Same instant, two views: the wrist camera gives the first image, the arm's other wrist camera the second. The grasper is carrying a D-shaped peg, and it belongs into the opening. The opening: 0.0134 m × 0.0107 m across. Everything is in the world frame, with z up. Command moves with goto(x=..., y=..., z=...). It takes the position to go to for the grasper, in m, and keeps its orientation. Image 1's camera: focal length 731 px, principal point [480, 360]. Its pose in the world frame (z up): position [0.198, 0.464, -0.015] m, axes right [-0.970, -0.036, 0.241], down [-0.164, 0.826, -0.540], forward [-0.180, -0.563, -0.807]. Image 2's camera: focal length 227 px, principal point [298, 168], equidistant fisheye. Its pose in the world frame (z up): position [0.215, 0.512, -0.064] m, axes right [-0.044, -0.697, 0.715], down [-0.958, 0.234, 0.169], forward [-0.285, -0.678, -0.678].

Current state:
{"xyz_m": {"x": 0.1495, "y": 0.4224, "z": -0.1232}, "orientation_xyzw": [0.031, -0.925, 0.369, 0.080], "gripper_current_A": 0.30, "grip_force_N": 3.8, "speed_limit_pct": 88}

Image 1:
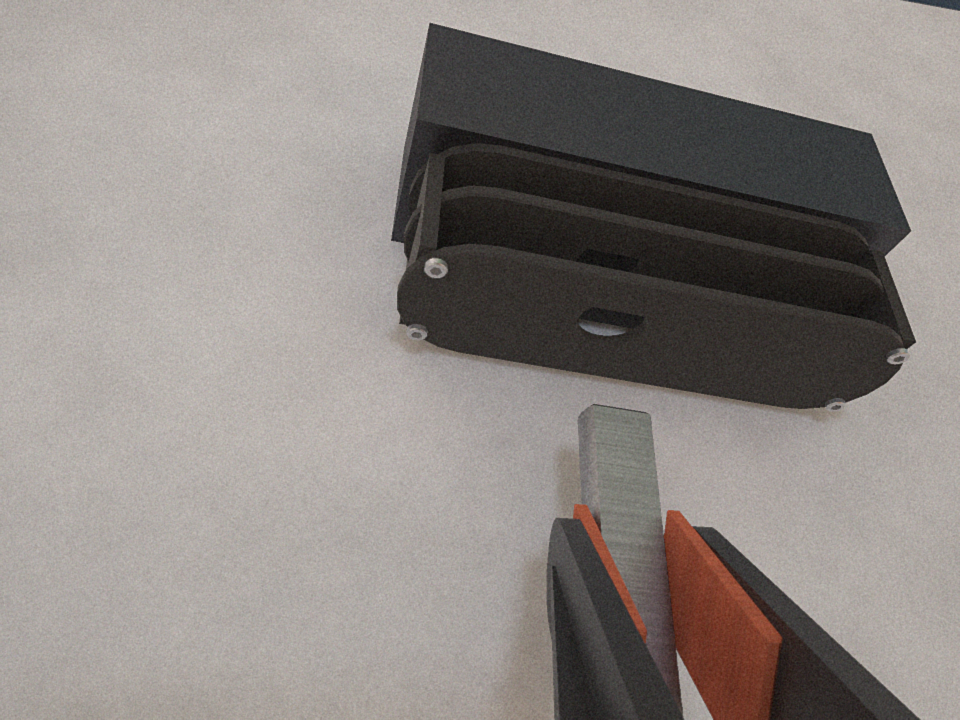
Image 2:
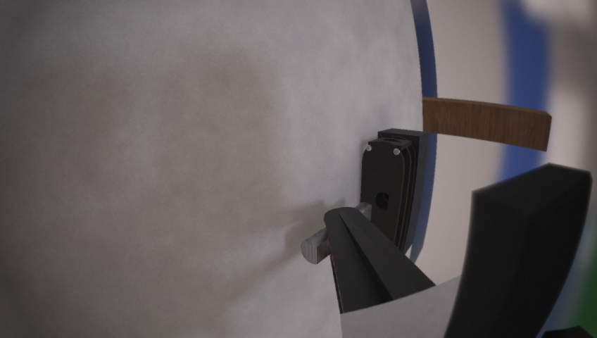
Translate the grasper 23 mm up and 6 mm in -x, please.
goto(x=0.1435, y=0.4224, z=-0.1002)
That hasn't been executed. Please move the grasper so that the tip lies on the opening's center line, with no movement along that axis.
goto(x=0.1497, y=0.4224, z=-0.1204)
